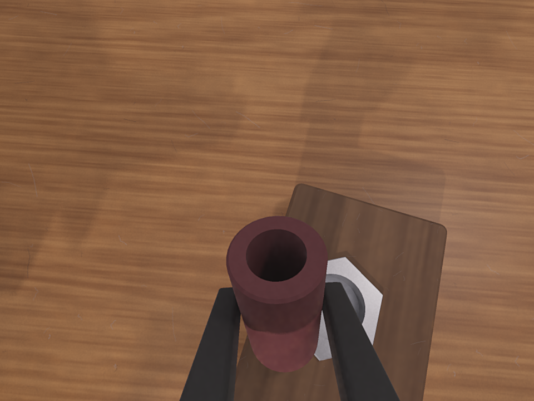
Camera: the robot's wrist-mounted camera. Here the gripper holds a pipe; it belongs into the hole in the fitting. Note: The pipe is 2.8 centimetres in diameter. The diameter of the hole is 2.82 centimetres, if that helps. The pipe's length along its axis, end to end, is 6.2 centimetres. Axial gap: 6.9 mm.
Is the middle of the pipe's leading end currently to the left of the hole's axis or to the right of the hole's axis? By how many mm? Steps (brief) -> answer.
Tip at [283, 335], hole at [333, 306]
Gap along the axis ≈ 6.9 mm
Pushed straight in, it lands at [283, 334]
Its miss has a component of 51.4 px to the left
Scale that way ≈ 2.29 px/mm
Offset = 51.4 / 2.29 = 22.4 mm
=> left, 22.4 mm

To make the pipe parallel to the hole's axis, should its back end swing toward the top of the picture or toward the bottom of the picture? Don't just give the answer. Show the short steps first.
Tip at [283, 335]
50 mm back along its center line: [278, 275]
If it were straight, that would be at [292, 341]
The difference has a component of 66.1 px toward the top of the picture
At about 3.67 px/mm, that's 66.1 / 3.67 = 18.0 mm
Its back end leans asin(18.0 / 50) = 21° that way, so its tip points toward the bottom of the picture
=> down

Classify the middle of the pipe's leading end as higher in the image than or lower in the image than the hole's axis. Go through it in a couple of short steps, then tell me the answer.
Tip at [283, 335], hole at [333, 306]
Gap along the axis ≈ 6.9 mm
Pushed straight in, it lands at [283, 334]
Its miss has a component of 28.8 px toward the bottom of the picture
Scale that way ≈ 2.44 px/mm
Offset = 28.8 / 2.44 = 11.8 mm
=> lower
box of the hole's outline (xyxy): [301, 273, 365, 340]
